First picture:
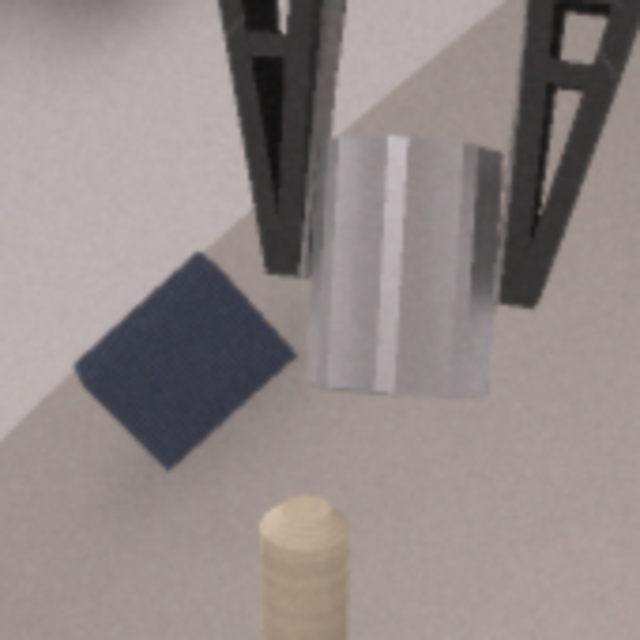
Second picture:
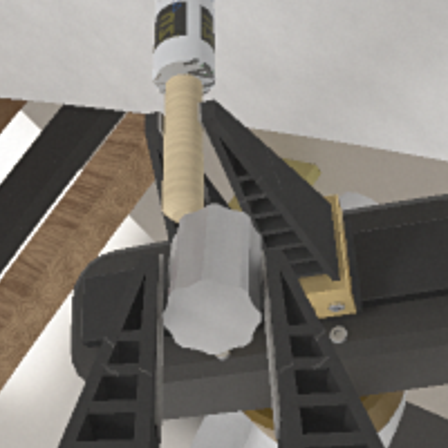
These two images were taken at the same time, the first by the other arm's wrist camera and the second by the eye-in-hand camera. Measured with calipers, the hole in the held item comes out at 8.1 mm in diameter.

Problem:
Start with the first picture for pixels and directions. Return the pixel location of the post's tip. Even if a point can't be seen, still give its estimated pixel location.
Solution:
(305, 508)
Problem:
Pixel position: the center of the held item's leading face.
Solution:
(396, 390)
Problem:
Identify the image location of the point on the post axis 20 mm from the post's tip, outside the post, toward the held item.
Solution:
(305, 290)
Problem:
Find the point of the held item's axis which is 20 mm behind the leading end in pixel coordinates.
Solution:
(409, 154)
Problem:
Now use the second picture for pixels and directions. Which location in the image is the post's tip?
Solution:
(183, 216)
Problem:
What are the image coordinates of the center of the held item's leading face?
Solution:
(217, 240)
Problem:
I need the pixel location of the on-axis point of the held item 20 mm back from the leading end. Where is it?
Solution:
(211, 316)
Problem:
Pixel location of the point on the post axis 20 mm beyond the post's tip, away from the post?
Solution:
(182, 312)
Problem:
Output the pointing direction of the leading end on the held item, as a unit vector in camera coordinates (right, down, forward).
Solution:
[0.04, -0.66, 0.75]
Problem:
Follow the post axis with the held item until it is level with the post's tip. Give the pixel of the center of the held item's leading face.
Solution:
(216, 196)
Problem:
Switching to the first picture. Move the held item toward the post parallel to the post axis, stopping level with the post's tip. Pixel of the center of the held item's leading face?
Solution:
(392, 483)
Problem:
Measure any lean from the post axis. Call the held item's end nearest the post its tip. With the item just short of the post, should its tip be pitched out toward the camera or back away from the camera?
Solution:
Back away from the camera
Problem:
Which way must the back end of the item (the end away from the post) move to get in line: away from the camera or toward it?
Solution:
Toward it
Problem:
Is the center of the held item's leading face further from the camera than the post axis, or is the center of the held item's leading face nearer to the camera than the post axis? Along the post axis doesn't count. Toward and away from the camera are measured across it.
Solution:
Further
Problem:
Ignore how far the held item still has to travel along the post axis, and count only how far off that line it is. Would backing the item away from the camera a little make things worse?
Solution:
Yes
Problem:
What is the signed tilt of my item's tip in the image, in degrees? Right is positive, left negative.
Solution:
-2°
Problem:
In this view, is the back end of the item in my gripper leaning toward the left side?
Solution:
No
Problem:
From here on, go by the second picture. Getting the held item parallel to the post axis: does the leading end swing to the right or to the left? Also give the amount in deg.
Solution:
Left, 4 deg
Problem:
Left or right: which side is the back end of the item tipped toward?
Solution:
Left
